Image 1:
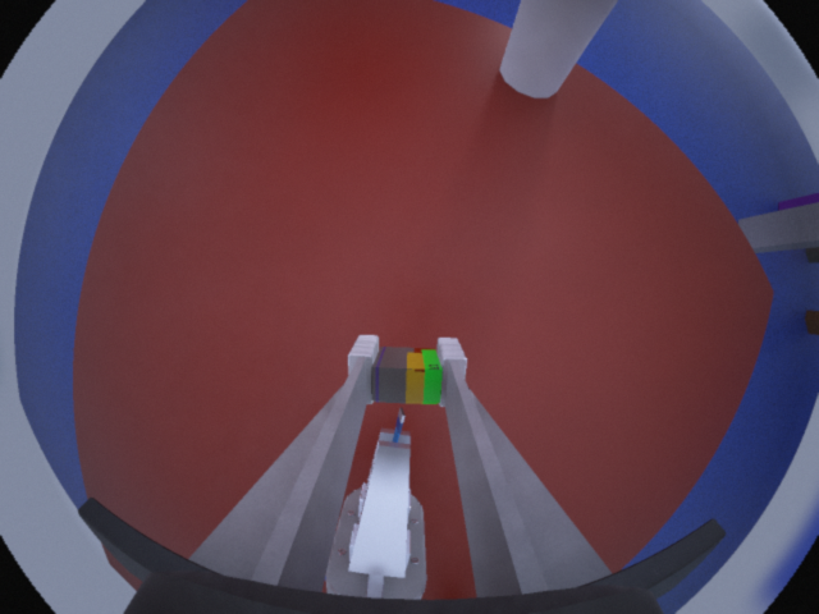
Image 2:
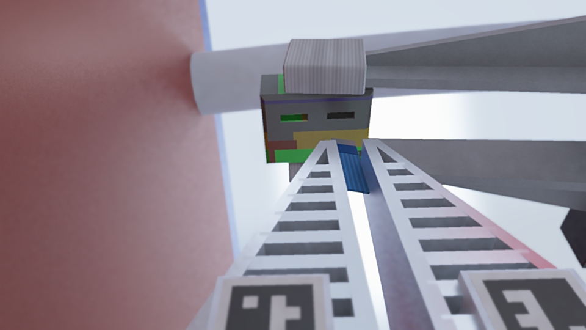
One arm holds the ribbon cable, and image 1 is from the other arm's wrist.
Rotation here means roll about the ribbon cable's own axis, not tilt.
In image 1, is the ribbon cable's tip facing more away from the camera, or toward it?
Toward
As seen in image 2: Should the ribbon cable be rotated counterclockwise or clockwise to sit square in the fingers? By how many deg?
10.8° counterclockwise
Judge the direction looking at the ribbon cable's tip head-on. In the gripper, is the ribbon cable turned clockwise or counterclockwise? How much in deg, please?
10.8° counterclockwise
